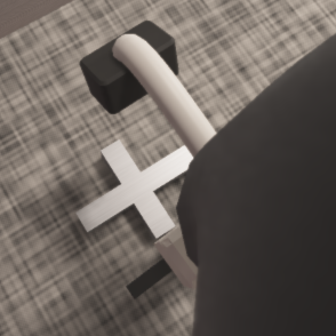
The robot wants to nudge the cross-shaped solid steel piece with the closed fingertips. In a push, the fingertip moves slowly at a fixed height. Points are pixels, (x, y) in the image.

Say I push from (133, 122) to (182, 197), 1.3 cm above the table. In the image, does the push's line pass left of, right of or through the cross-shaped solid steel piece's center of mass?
Right of it

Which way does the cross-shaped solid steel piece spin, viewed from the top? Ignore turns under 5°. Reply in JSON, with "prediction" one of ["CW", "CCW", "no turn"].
{"prediction": "CW"}
